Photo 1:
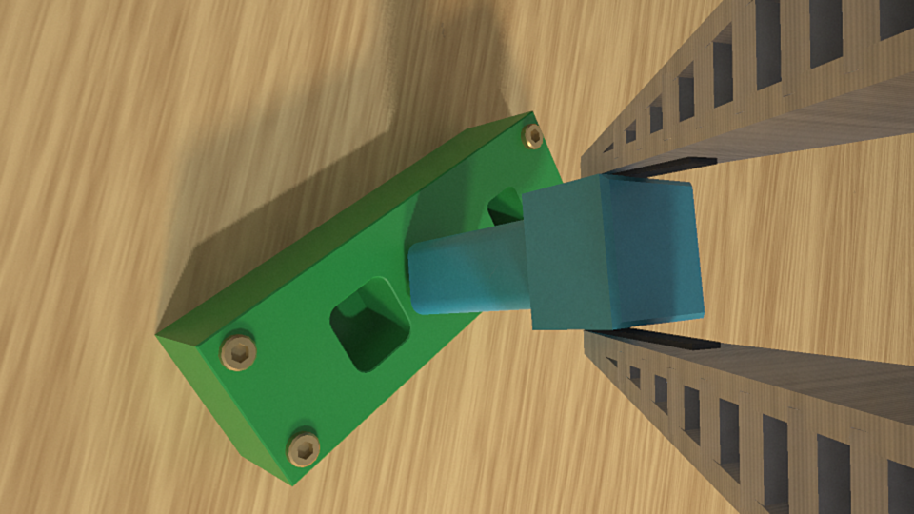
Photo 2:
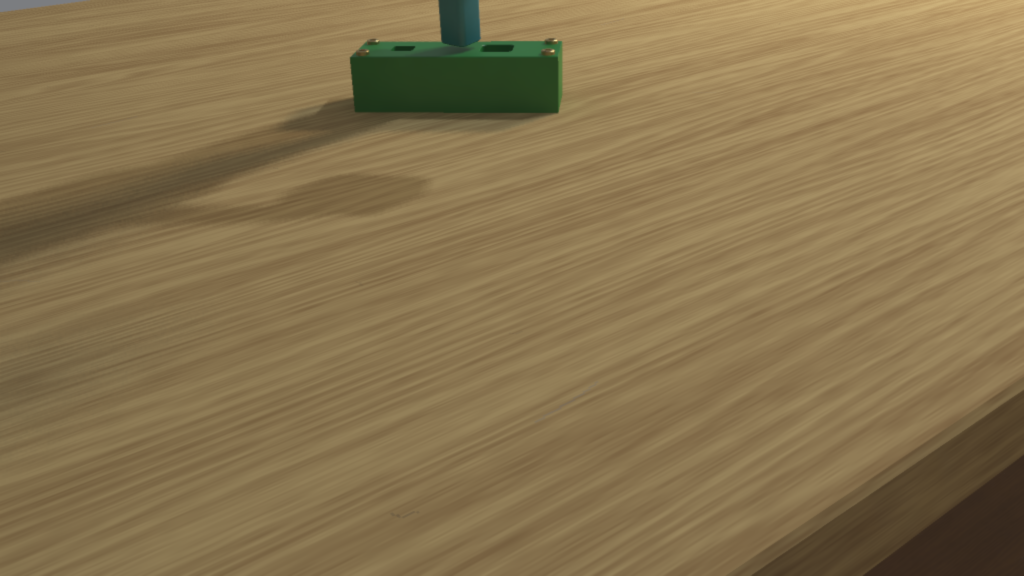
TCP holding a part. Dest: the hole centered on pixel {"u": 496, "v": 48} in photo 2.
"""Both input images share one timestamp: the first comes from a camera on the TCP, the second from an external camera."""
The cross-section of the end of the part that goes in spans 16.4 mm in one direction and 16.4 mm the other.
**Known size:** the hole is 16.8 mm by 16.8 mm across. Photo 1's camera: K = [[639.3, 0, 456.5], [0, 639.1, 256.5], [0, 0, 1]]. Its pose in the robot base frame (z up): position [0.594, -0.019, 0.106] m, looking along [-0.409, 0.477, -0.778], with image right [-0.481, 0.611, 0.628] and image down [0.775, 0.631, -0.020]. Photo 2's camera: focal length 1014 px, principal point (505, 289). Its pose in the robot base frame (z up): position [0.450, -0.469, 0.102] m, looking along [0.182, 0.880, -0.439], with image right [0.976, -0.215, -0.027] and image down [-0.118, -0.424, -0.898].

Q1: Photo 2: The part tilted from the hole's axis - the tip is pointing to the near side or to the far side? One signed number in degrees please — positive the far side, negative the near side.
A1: 5.1
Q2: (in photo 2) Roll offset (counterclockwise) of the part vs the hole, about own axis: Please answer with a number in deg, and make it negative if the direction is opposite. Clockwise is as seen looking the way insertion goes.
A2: -31.5
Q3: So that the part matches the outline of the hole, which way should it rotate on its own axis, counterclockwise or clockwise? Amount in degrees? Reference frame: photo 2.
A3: 31.5 deg counterclockwise
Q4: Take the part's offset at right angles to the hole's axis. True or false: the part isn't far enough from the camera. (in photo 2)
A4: False
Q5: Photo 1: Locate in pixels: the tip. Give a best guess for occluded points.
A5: (438, 277)
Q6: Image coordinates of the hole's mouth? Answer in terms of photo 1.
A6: (372, 323)
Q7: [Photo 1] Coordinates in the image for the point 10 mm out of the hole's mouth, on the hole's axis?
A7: (397, 326)
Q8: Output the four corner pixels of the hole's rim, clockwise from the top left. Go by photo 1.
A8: (324, 315), (382, 271), (415, 332), (362, 378)
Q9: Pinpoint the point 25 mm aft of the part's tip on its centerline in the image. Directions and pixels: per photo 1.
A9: (508, 268)
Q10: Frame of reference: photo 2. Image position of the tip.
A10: (461, 41)
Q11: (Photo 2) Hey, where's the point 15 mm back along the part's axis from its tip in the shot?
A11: (459, 12)
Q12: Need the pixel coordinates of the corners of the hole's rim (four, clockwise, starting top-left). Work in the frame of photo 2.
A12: (482, 44), (514, 44), (511, 51), (478, 51)
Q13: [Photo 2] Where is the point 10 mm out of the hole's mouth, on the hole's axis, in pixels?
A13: (496, 28)
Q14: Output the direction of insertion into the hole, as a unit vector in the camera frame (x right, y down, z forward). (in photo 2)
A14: [0.03, 0.90, 0.44]
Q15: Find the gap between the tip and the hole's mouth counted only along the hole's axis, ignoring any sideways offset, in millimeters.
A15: 3.6
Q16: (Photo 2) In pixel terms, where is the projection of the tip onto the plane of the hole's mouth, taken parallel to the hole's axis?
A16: (461, 48)
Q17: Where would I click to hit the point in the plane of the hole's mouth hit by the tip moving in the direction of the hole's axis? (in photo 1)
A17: (428, 277)
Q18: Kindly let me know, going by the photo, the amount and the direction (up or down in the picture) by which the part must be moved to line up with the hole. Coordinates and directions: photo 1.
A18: Down, 11.3 mm
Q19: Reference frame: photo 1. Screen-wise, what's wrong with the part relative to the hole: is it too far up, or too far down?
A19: It's too far up on the screen.
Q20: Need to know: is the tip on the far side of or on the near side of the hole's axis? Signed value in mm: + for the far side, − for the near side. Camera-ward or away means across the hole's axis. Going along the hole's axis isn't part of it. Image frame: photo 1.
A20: 14.6
